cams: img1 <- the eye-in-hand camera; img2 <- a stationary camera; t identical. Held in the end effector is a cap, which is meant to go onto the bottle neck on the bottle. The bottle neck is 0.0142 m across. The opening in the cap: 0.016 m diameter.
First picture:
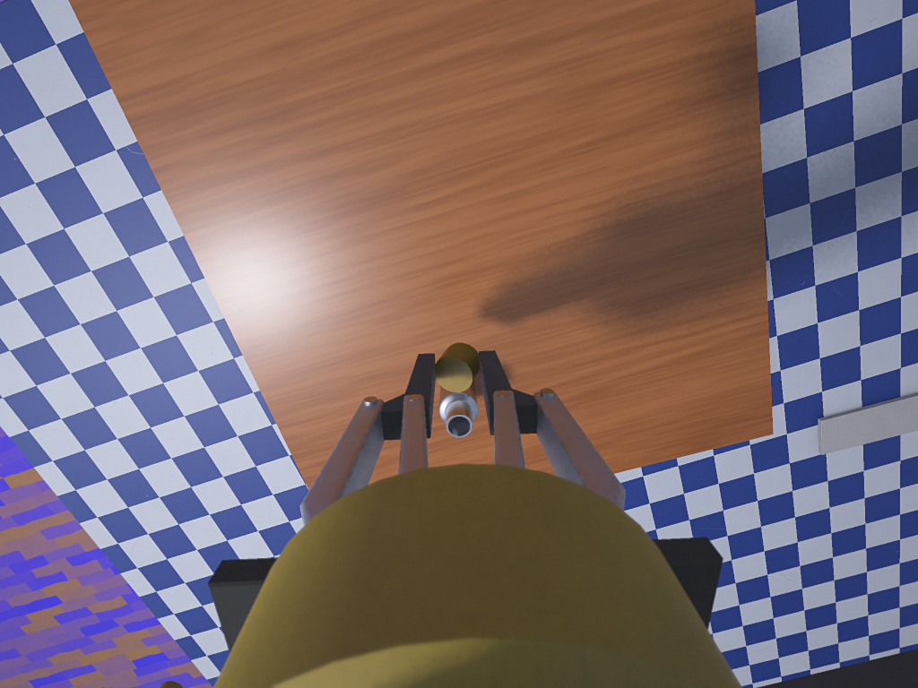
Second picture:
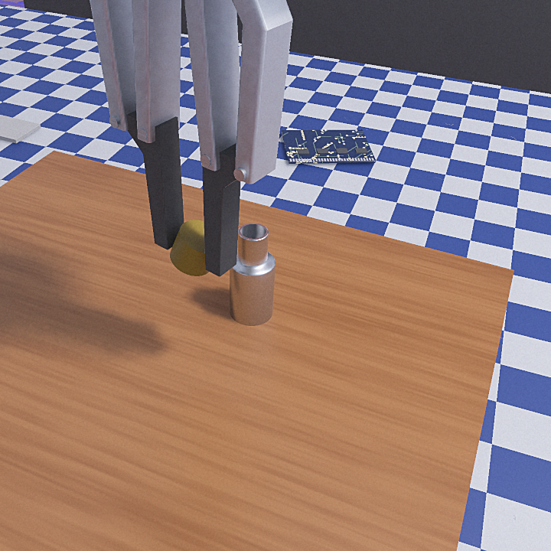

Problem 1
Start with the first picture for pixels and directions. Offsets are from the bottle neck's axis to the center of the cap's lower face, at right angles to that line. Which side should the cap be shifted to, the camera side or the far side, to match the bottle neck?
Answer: The far side, 38.9 mm.

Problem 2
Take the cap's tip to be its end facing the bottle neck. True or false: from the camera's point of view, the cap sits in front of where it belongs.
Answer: True

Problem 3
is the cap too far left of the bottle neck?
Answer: no

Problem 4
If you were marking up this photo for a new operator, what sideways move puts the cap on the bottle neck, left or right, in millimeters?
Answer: Left, 3.7 mm

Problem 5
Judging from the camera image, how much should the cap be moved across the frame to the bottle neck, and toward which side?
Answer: 3.7 mm toward the left

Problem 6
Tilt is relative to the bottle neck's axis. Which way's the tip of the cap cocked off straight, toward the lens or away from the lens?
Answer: Toward

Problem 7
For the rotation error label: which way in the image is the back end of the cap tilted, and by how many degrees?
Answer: Left, 20°
